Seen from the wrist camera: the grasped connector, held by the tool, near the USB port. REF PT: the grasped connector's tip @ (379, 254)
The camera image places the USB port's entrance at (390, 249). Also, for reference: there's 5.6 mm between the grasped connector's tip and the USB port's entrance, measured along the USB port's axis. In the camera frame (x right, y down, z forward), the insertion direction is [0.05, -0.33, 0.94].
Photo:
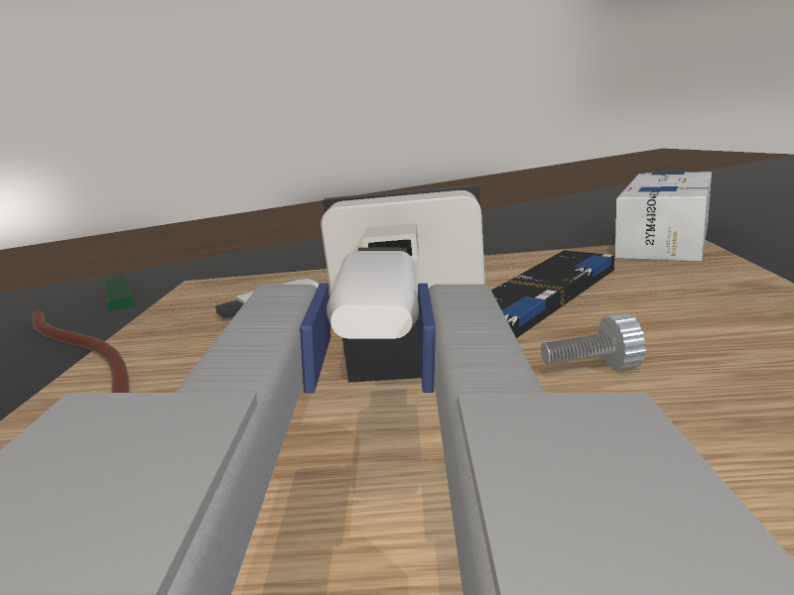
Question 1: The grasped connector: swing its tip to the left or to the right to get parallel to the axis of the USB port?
Right

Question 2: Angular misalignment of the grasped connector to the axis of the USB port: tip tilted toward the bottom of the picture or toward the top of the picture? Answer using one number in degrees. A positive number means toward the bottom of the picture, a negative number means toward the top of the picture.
1

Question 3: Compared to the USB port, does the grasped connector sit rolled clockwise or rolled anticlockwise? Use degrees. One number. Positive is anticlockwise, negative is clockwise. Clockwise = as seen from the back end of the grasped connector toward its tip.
-6

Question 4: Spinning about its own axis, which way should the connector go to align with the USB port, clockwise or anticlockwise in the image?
It should go anticlockwise.
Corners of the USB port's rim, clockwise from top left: (367, 242), (410, 239), (412, 256), (369, 259)
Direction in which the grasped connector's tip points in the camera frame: [0.00, -0.31, 0.95]
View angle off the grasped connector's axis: 14 degrees
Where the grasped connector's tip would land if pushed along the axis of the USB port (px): (381, 249)
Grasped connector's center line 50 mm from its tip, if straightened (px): (359, 318)
